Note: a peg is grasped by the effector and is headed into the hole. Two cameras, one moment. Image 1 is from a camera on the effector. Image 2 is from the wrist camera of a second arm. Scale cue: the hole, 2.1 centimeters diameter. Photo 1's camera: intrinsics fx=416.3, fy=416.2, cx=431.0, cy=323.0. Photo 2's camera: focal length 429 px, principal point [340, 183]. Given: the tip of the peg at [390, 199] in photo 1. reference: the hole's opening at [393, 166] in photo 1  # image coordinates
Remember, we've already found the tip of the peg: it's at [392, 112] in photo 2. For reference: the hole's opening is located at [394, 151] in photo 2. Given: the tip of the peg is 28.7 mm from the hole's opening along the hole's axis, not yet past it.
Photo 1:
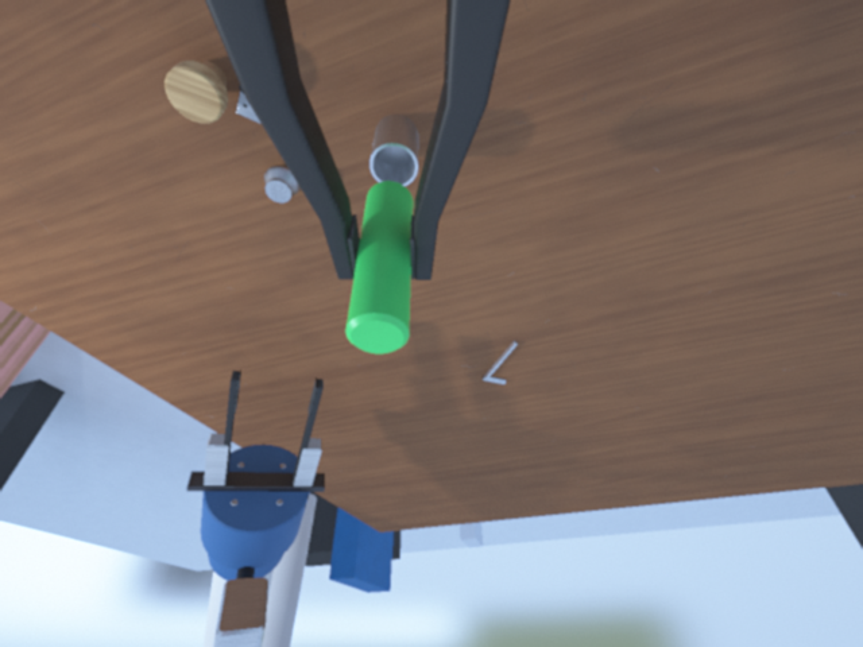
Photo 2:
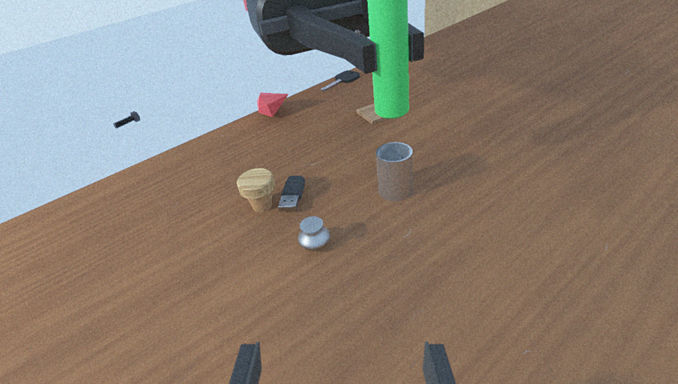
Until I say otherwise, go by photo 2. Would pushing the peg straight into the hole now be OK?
Yes. It's lined up and straight, so push it straight in.
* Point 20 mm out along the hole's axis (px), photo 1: [391, 188]
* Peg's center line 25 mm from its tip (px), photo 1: [386, 234]
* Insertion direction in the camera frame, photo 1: [-0.01, -0.76, 0.65]
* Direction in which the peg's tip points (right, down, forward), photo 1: [-0.01, -0.76, 0.65]
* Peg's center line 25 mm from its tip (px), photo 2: [390, 72]
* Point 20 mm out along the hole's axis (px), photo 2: [392, 124]
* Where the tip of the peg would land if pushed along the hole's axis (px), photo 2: [393, 151]
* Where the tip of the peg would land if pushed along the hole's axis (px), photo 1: [393, 166]
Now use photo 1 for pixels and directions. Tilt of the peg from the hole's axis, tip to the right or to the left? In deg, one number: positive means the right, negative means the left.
0
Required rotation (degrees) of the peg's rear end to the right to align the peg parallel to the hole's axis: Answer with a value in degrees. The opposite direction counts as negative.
0
